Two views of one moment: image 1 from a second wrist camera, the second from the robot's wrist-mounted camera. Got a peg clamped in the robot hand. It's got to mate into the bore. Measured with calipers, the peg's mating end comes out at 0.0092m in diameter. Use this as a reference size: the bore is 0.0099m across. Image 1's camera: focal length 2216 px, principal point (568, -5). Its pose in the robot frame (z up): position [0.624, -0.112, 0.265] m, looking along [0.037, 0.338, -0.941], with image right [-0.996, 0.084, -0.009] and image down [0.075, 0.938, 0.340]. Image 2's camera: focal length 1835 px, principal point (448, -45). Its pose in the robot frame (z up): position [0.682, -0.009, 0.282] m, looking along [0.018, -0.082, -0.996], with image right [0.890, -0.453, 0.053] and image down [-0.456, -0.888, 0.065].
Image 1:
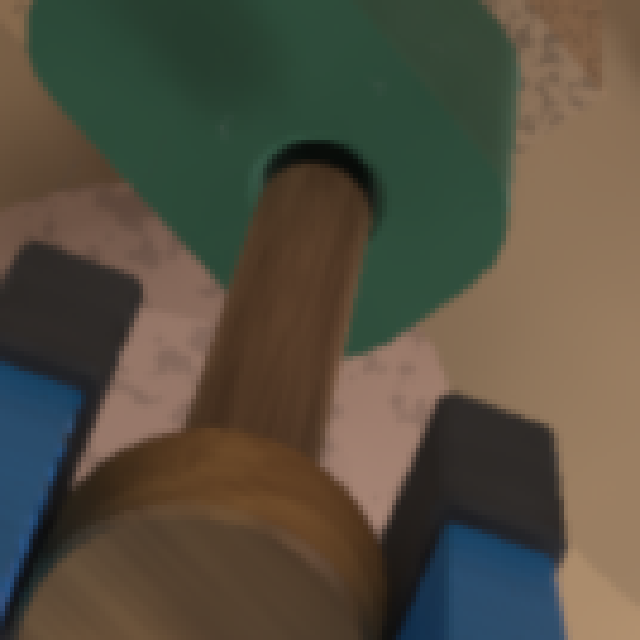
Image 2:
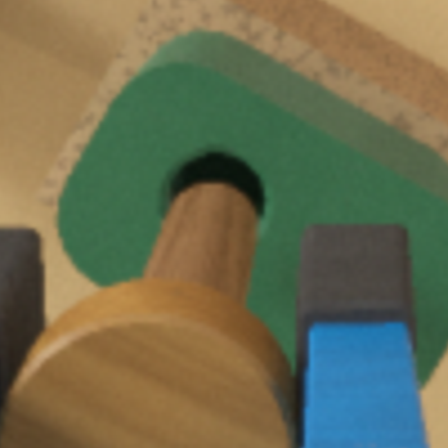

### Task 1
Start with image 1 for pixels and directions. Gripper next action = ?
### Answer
Tilt the peg's rear end 2° away from the camera, pivoting on its leading end. Shift the peg 1 mm away from the camera. Then push it straight in.
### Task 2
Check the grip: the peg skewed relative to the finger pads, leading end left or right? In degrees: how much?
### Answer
0°
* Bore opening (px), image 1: (316, 197)
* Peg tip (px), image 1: (312, 217)
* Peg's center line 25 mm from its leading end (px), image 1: (274, 362)
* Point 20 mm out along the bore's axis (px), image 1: (285, 312)
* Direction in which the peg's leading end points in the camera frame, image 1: [0.00, -0.31, 0.95]
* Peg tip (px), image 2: (211, 229)
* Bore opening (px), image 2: (216, 202)
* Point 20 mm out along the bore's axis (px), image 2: (200, 246)
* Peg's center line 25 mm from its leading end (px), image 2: (190, 303)
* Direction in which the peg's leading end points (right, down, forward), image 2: [-0.06, -0.10, 0.99]
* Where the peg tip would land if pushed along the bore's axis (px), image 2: (216, 215)
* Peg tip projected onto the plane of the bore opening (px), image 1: (321, 183)
